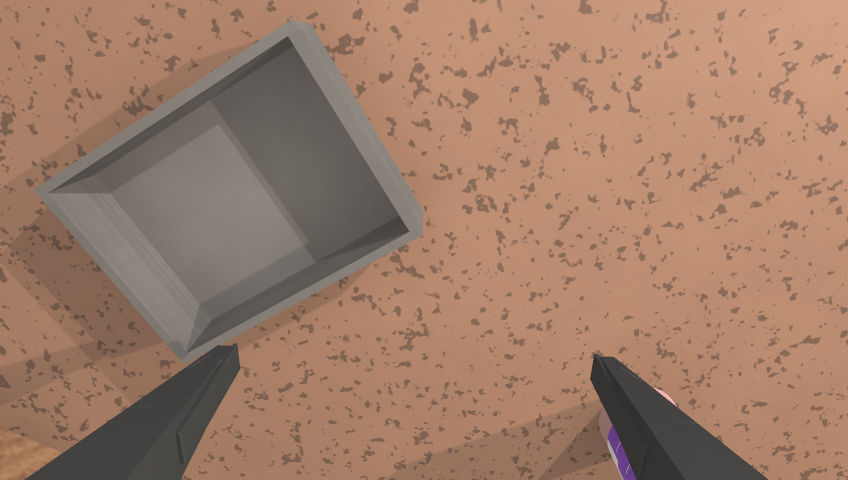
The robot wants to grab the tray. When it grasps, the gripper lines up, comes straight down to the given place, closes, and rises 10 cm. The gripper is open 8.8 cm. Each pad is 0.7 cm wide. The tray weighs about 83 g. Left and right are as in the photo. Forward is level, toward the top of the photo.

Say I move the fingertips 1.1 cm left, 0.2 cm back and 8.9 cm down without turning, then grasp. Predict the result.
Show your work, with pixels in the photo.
Open fingertips: [286, 239] and [501, 245]
Their height above the table: 4.1 cm
Way in: clear.
Between the pads: nothing. They close 0.5 cm short of it.
Answer: The fingers miss it, and close on air.

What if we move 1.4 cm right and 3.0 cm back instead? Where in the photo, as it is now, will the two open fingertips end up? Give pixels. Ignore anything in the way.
[303, 450] and [630, 459]

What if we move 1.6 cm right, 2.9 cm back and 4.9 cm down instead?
[341, 348] and [587, 355]
